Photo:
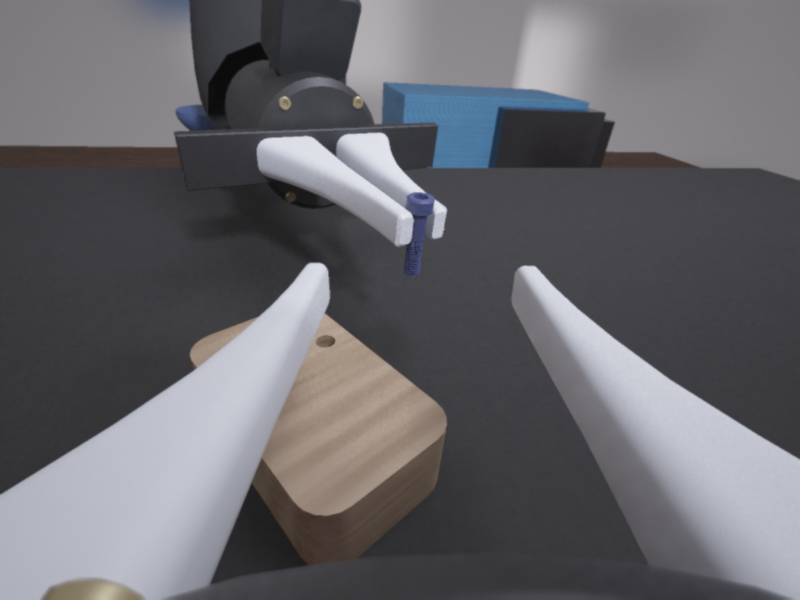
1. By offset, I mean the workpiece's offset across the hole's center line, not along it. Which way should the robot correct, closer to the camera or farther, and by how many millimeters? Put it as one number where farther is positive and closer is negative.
-25.7 mm

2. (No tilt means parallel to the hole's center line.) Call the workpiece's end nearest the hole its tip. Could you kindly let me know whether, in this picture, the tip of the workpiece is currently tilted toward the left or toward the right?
The tip is tilted toward the left.

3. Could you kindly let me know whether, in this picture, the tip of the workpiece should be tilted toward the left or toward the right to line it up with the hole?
The tip should be tilted toward the right.

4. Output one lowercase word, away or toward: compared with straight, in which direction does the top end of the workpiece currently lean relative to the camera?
toward

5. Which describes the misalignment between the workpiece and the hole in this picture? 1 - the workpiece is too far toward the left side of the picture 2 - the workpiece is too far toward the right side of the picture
2
